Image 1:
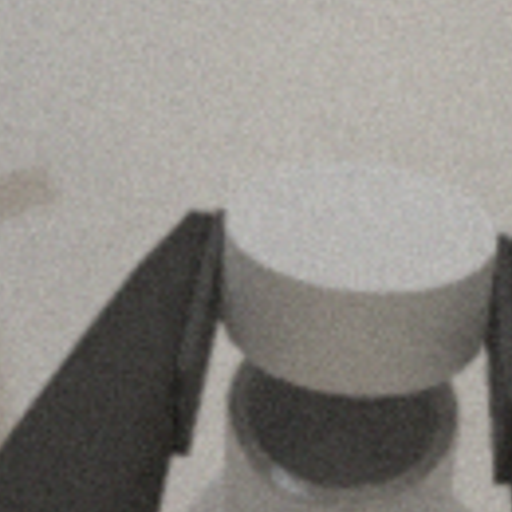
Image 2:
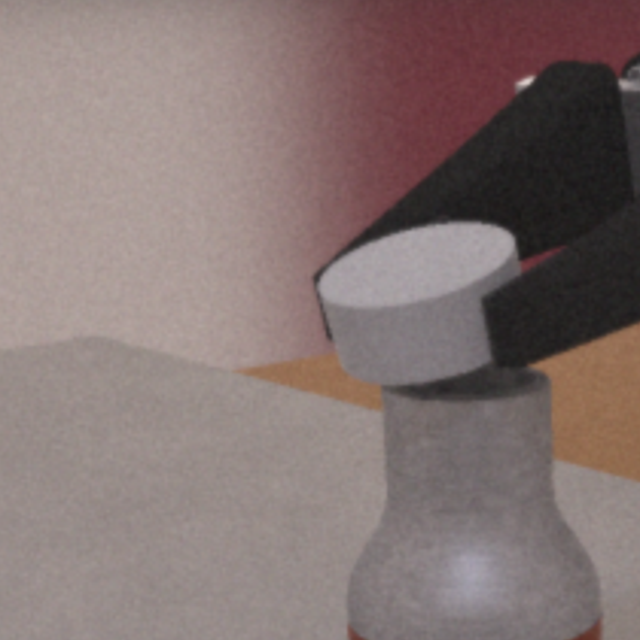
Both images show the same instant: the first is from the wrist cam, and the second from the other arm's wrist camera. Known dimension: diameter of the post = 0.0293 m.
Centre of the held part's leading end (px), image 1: (352, 318)
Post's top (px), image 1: (343, 404)
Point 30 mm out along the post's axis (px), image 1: (356, 230)
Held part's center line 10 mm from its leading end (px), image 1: (359, 247)
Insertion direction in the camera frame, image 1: [-0.04, 0.81, 0.59]
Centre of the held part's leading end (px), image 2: (436, 340)
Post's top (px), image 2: (466, 378)
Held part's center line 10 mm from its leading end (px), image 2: (421, 284)
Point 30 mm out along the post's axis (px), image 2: (459, 198)
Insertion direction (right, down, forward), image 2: [0.01, 0.92, 0.39]
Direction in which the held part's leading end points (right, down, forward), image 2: [0.19, 0.79, 0.58]
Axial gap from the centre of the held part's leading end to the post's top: 7.7 mm
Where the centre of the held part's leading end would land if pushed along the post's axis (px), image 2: (438, 385)
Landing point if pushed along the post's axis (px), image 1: (349, 360)
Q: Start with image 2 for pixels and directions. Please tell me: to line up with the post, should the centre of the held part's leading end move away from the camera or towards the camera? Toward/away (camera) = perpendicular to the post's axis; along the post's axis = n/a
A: Away
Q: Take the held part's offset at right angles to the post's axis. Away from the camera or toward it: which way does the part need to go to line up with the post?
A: away
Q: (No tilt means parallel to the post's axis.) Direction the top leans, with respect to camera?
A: Toward the camera.
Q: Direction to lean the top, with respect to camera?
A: Away from the camera.
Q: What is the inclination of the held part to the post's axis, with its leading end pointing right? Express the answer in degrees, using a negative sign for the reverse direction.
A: 11.3
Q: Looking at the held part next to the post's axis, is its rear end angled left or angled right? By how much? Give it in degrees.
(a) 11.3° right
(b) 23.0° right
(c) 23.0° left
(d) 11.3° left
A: d
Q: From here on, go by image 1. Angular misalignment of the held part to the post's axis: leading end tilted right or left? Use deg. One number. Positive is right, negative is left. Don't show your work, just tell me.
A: -0.6
